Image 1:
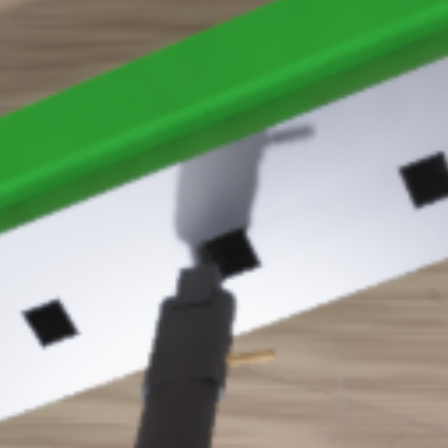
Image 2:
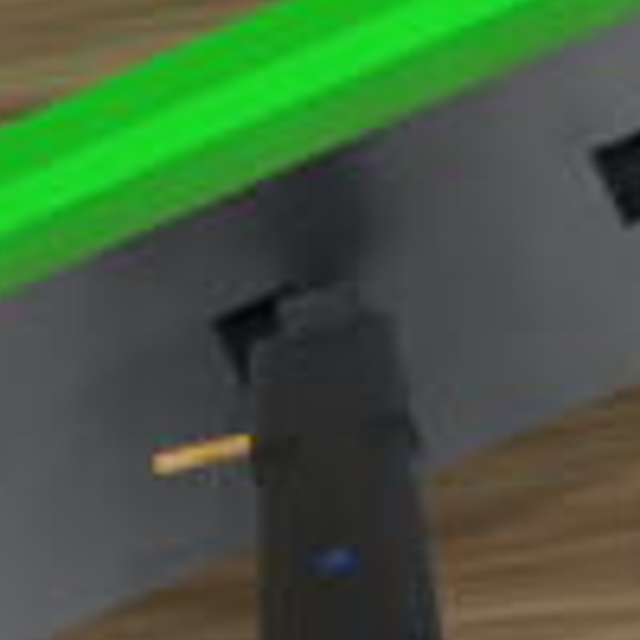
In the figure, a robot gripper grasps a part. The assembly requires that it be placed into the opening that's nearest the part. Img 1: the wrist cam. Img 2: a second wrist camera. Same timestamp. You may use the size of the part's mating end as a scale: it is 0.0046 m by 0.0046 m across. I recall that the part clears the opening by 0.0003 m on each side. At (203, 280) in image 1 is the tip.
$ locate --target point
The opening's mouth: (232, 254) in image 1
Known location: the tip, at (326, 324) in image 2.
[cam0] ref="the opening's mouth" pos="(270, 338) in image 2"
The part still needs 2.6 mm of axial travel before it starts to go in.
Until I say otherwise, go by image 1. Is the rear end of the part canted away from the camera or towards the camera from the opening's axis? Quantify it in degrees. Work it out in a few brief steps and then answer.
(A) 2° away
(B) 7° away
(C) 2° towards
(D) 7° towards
If it were straight, the part would be seen about 29° from end-on
It's seen about 36° from end-on
Its rear end leans 36 - 29 = 7° away from the camera, so its tip points towards the camera
Final answer: B

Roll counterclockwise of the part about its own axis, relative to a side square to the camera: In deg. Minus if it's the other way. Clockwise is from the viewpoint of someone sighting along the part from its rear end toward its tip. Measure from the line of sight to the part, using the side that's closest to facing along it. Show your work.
Across its tip, its midline runs from (184, 283) to (222, 277)
Square to the camera, that would run from (184, 276) to (222, 284)
So it's rolled about 24° counterclockwise
Final answer: 24

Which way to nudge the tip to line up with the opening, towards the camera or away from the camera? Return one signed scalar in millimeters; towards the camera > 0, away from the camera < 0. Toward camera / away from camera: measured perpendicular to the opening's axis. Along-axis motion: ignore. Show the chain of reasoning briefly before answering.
Image 1: tip at (203, 280), opening at (232, 254)
Image 2: tip at (326, 324), opening at (270, 338)
Let g be the gap along the axis, d the offset away from image 1's camera, and s the offset to the right in image 1
s ≈ -2.7 mm
In image 1 it looks 3.7 mm out along the axis: 0.47 g + 0.88 d + 0.01 s = 3.7
In image 2 it looks -0.7 mm out along the axis: 0.46 g - 0.86 d - 0.21 s = -0.7
Solving: g = 2.6 mm, d = 2.9 mm
Final answer: 2.9
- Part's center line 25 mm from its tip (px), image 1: (178, 416)
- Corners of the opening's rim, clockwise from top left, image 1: (203, 243), (243, 228), (262, 265), (222, 280)
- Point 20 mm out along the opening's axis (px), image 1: (214, 339)
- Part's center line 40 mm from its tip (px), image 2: (347, 598)
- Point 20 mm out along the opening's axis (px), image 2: (276, 504)
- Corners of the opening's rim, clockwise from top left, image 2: (212, 321), (291, 286), (329, 356), (250, 390)
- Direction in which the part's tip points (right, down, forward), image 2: [-0.06, -0.30, 0.95]
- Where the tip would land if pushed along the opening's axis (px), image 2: (325, 304)
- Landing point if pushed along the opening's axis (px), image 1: (205, 270)
